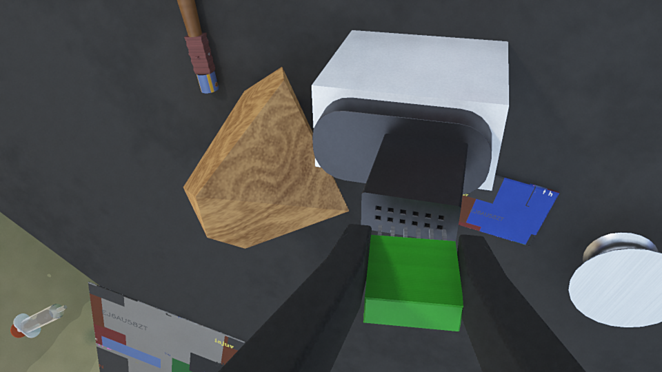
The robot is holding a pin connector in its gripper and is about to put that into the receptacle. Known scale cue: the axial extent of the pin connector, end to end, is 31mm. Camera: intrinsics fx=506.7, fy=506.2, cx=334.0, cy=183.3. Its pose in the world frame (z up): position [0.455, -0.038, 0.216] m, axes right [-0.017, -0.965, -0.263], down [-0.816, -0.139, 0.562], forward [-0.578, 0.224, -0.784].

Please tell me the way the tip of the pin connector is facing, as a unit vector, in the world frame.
[-0.07, 0.14, -0.99]
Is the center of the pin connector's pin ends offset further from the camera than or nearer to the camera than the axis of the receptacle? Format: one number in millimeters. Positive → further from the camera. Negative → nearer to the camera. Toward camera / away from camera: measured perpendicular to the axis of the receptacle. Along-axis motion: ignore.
3
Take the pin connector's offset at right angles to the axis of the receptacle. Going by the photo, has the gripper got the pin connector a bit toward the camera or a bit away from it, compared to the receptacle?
A bit away from the camera, 3 mm.
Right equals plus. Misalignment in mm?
2 mm
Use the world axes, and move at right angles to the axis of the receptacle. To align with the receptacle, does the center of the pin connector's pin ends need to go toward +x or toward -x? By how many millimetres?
+x, 3 mm
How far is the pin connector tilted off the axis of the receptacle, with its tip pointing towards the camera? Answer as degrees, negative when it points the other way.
-5
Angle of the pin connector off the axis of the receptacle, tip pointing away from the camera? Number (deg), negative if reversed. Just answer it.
5
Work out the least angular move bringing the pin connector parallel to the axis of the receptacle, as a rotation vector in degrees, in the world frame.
[-8, -4, 0]
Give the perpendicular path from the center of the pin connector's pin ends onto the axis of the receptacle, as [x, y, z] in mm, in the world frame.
[2.9, 1.4, 0.0]
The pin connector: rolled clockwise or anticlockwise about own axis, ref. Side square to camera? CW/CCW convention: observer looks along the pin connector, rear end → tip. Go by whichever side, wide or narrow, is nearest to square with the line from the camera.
clockwise
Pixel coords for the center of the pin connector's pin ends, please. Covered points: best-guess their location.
[411, 233]
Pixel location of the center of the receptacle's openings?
[408, 218]
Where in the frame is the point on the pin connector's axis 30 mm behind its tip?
[412, 312]
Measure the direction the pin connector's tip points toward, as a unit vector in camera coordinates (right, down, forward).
[0.12, -0.52, 0.85]
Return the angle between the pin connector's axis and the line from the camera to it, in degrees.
37°
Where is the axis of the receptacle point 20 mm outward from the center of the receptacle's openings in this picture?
[396, 267]
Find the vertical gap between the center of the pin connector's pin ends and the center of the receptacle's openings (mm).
3 mm
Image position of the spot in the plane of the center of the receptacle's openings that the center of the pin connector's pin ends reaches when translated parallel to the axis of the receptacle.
[413, 226]
